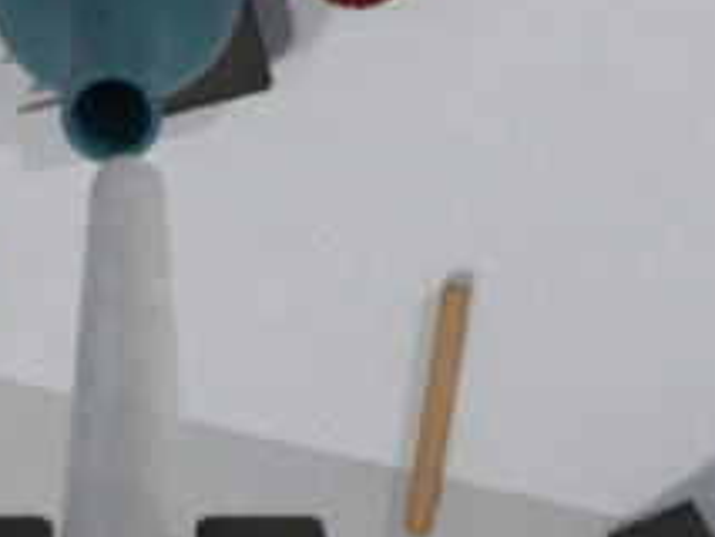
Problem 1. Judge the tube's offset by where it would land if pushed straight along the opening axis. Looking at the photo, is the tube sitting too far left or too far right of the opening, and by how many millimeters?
Too far right, 2.1 mm

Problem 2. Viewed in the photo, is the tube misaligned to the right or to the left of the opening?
Right

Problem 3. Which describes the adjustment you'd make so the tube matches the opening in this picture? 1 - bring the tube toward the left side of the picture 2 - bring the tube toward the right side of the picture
1

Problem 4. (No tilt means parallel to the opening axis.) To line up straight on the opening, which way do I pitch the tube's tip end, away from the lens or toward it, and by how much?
Toward the lens, 6°

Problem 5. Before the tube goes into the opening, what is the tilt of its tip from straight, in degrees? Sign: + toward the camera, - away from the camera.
-6°

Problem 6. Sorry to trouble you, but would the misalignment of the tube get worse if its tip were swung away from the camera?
Yes
